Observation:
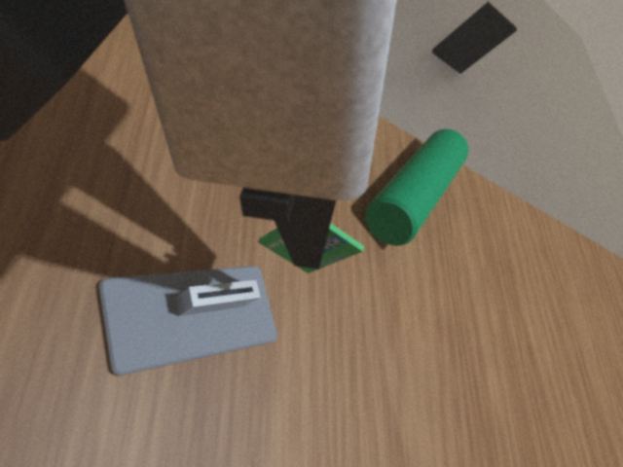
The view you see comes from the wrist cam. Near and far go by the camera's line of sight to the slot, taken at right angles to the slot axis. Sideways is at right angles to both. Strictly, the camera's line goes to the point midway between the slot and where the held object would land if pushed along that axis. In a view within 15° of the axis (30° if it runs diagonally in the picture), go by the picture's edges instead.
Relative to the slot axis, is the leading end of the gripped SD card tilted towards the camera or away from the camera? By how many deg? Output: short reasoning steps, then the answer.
If it were straight, the gripped SD card would be seen about 41° from end-on
It's seen about 37° from end-on
Its rear end leans 41 - 37 = 4° towards the camera, so its leading end points away from the camera
Final answer: 4 deg away

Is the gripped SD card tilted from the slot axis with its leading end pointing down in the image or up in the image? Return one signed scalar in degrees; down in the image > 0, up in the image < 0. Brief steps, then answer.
Leading end at (284, 256)
30 mm back along its center line: (333, 232)
If it were straight, that would be at (333, 224)
The difference has a component of 6.5 px down in the image
At about 3.03 px/mm, that's 6.5 / 3.03 = 2.1 mm
Its rear end leans asin(2.1 / 30) = 4° that way, so its leading end points up in the image
Final answer: -4

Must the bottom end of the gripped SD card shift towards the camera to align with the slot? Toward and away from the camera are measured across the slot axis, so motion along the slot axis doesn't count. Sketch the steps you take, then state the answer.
Leading end at (284, 256), slot at (226, 292)
Gap along the axis ≈ 20.4 mm
Pushed straight in, it lands at (256, 274)
Its miss has a component of 35.0 px away from the camera
Scale that way ≈ 2.11 px/mm
Offset = 35.0 / 2.11 = 16.6 mm
Final answer: Yes

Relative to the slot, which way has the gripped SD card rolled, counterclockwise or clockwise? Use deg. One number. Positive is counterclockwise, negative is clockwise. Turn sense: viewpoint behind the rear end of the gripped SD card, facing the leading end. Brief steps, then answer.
Across its leading end, its midline runs from (258, 240) to (308, 271)
Matched to the slot, that would run from (256, 258) to (308, 254)
So it's rolled about 35° clockwise
Final answer: -35
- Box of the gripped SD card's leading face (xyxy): [257, 237, 309, 273]
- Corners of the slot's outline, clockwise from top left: (196, 292), (252, 286), (253, 292), (198, 299)
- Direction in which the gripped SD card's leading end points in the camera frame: [-0.59, 0.30, 0.75]
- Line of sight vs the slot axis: 33 deg
